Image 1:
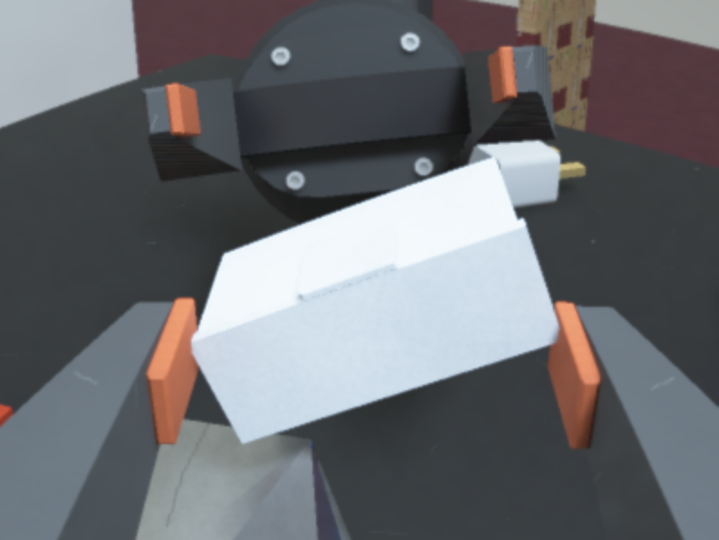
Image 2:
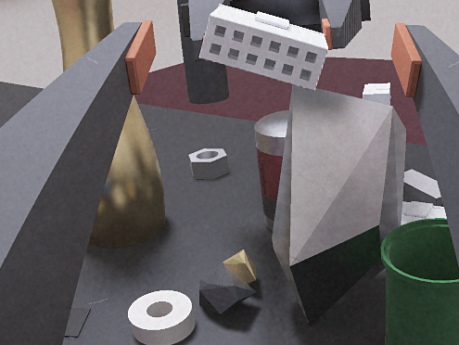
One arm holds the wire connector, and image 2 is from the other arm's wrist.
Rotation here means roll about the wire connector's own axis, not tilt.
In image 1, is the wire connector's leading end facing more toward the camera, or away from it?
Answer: Away
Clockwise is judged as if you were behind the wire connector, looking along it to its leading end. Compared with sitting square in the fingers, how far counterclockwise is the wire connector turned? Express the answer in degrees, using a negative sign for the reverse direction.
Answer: 21.6
